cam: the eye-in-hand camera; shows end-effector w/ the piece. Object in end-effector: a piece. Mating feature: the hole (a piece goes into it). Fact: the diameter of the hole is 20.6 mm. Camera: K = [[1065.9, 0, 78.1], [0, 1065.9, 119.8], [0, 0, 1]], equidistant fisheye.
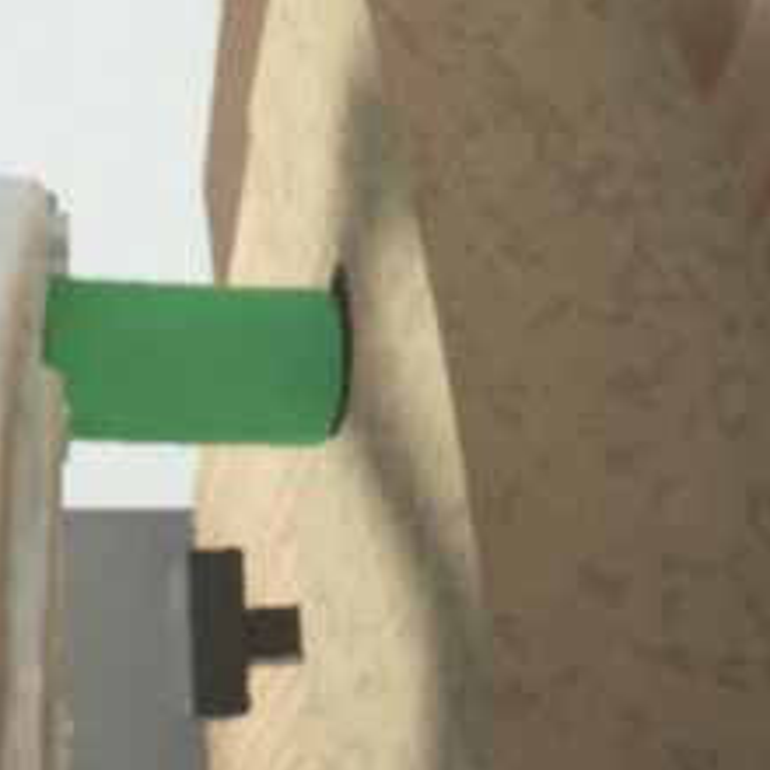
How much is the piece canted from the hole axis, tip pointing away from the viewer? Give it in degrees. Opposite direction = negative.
3
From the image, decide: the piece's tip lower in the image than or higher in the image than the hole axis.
Lower
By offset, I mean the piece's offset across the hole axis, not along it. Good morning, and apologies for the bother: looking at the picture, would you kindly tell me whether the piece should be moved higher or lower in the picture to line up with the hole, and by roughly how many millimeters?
Higher, by 3 mm
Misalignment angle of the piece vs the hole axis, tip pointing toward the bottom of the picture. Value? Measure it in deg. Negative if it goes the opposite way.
3
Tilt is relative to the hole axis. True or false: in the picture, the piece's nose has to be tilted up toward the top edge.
True
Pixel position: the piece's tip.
(318, 367)
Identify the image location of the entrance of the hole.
(328, 339)
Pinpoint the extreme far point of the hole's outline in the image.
(310, 341)
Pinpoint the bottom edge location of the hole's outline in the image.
(329, 422)
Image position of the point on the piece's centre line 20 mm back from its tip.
(160, 363)
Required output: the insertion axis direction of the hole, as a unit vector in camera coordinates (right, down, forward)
[1.00, 0.00, 0.00]
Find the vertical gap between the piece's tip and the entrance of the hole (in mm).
1
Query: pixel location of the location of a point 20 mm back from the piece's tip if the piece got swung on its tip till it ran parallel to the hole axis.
(159, 371)
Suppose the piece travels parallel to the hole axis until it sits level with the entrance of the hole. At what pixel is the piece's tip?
(325, 367)
